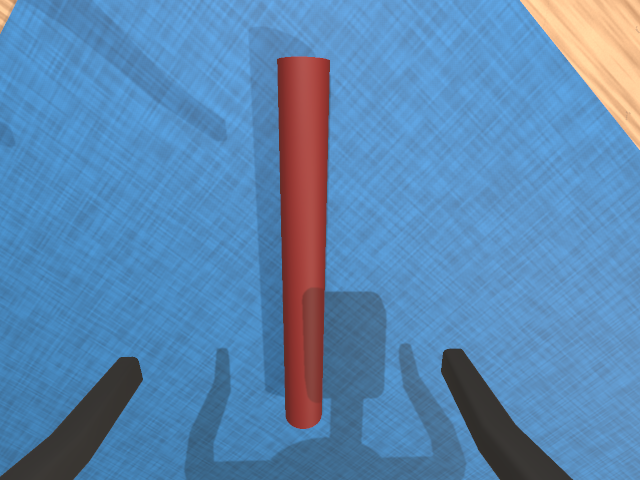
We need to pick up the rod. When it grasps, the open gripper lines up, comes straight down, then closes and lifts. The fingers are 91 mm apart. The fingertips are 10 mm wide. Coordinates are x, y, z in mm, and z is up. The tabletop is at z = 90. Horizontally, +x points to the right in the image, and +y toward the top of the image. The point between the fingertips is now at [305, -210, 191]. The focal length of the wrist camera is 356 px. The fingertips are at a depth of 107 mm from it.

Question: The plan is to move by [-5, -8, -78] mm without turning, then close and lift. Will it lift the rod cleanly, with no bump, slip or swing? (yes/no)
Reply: no

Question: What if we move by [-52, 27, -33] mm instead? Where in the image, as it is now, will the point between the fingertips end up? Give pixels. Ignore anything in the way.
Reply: [152, 245]

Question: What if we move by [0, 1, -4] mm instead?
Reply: [292, 354]
